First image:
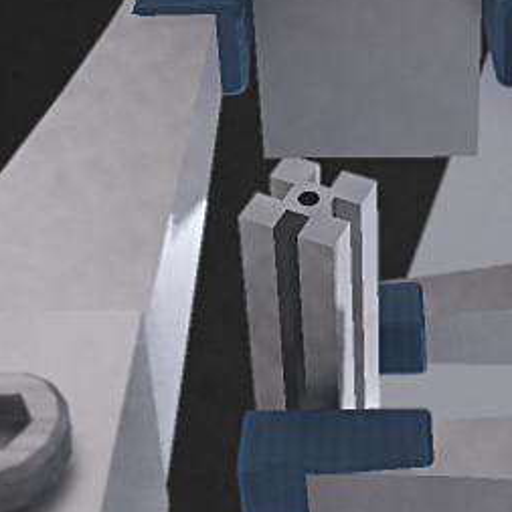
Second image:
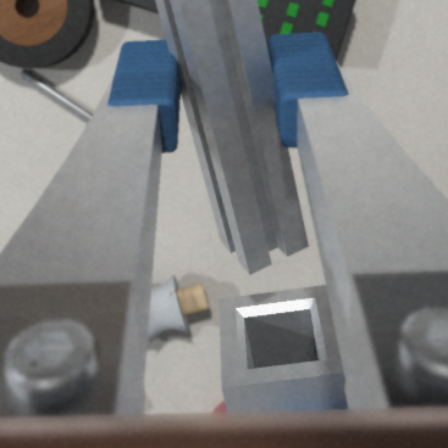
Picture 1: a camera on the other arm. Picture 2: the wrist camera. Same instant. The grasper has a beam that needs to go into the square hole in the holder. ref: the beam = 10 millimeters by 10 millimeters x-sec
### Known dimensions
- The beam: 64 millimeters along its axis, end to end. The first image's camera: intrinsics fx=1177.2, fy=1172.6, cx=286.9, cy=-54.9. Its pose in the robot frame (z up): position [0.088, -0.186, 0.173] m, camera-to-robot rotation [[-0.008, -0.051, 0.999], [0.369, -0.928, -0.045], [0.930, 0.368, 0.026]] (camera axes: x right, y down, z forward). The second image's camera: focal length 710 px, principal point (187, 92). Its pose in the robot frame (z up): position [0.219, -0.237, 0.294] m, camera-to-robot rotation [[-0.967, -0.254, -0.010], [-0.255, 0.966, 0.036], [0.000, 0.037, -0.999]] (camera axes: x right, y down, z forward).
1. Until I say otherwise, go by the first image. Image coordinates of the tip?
(308, 198)
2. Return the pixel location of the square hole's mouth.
(369, 96)
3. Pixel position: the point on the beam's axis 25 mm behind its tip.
(317, 373)
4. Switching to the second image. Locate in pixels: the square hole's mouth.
(279, 332)
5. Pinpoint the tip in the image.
(263, 243)
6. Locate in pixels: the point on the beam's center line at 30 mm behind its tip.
(221, 67)
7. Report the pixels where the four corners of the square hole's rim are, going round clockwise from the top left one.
(242, 312), (309, 303), (319, 354), (246, 363)
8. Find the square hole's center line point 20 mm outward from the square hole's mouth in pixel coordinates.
(259, 226)
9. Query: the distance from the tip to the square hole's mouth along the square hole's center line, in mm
12.1 mm
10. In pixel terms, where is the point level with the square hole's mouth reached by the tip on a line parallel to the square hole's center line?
(274, 304)
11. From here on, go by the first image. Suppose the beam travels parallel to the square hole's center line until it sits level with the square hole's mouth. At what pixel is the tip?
(302, 96)
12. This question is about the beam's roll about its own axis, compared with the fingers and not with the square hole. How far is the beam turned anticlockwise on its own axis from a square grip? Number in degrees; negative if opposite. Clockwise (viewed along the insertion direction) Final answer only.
24
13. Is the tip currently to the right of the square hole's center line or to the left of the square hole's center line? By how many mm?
left, 6.2 mm
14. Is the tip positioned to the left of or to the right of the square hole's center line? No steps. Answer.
left
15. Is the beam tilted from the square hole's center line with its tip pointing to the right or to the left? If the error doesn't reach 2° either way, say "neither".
neither
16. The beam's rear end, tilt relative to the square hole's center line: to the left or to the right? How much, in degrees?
0°
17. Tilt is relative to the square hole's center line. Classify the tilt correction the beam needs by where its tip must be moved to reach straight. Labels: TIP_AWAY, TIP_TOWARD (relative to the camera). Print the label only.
TIP_AWAY
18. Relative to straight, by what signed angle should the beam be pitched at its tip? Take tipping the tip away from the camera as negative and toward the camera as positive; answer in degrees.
-3°
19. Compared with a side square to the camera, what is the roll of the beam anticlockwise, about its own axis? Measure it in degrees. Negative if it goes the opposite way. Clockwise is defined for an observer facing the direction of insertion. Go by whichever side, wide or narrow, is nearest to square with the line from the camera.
28
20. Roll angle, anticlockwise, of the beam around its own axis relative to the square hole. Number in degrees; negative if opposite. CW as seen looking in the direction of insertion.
24
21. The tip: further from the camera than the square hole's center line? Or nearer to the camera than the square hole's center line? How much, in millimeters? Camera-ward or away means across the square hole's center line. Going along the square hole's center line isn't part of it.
further, 0.4 mm
